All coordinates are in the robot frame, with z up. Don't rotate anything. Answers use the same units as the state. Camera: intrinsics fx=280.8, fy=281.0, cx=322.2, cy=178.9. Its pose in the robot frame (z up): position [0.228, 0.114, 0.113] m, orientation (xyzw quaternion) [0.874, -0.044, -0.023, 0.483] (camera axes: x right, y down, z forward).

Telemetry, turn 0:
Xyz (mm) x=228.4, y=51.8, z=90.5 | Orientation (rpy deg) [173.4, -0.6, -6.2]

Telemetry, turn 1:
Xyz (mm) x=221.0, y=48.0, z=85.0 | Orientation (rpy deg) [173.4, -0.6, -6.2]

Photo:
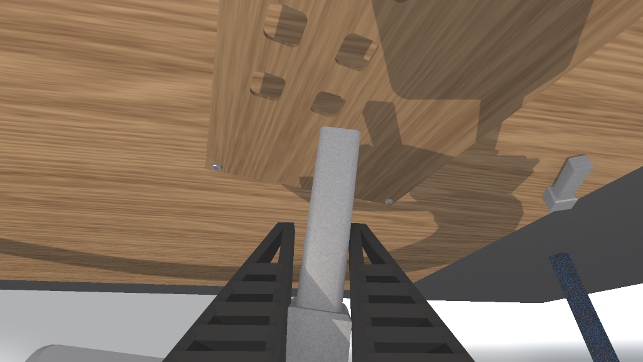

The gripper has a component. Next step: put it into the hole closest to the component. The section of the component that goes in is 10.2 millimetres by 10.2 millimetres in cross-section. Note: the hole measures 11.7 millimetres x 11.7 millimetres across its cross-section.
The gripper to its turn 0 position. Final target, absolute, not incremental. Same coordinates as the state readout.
x=228.4, y=51.8, z=90.5
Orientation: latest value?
[173.4, -0.6, -6.2]
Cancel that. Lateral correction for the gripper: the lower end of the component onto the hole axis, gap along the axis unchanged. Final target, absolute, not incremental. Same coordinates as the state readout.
x=227.6, y=48.2, z=85.0
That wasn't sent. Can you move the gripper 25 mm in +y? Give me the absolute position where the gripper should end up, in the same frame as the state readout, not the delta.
x=221.0, y=73.0, z=85.0
